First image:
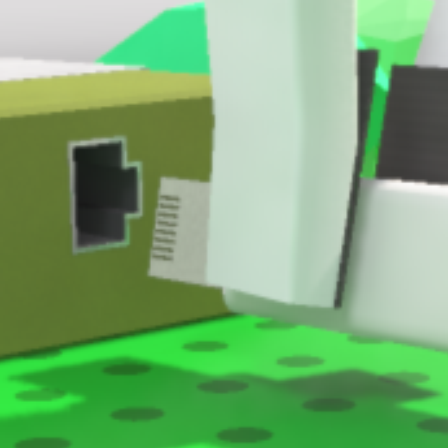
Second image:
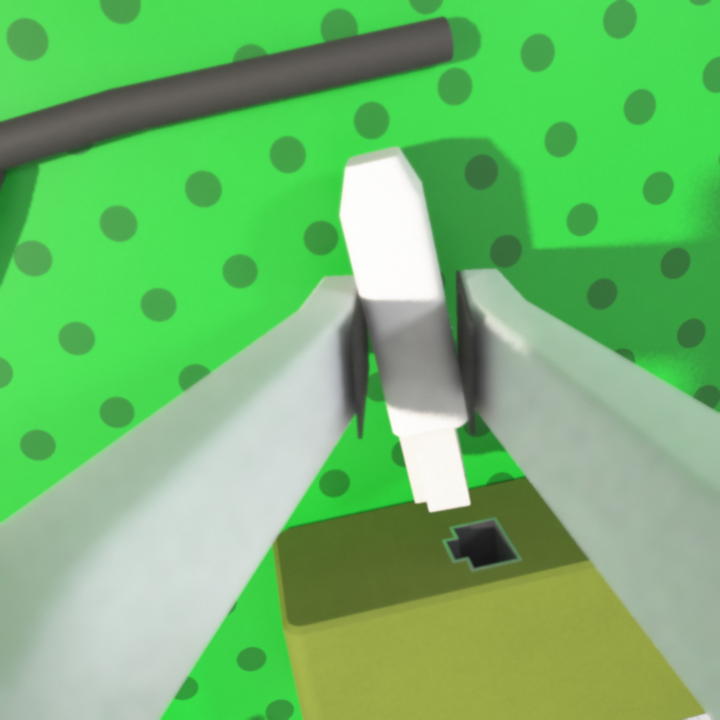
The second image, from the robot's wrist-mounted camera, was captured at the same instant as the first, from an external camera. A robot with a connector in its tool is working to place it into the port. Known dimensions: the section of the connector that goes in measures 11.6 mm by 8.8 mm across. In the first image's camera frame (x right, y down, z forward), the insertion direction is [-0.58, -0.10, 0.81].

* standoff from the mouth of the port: 9.1 mm
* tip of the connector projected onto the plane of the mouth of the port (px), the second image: (453, 536)
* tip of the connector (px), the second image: (448, 490)
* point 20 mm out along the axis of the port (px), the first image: (201, 211)

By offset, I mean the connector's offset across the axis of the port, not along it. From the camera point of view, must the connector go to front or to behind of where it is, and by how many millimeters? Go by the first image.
To front, 5.1 mm

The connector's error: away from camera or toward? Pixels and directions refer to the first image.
Away from the camera.
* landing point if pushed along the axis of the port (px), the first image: (128, 220)

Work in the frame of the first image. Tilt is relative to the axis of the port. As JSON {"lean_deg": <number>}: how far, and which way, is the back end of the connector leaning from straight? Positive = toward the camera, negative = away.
{"lean_deg": -5}

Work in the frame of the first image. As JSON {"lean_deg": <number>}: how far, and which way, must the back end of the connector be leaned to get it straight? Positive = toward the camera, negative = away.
{"lean_deg": 5}
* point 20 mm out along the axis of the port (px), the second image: (473, 436)
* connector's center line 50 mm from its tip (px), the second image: (381, 197)
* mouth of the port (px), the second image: (484, 543)

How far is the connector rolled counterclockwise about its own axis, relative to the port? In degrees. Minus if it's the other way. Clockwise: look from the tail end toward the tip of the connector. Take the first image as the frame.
-12

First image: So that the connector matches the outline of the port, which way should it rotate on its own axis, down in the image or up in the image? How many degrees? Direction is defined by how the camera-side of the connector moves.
down, 12°
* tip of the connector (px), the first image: (174, 228)
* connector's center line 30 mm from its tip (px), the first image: (363, 256)
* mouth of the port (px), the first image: (99, 194)

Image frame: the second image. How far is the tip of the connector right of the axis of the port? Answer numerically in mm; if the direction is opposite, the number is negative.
-5.0
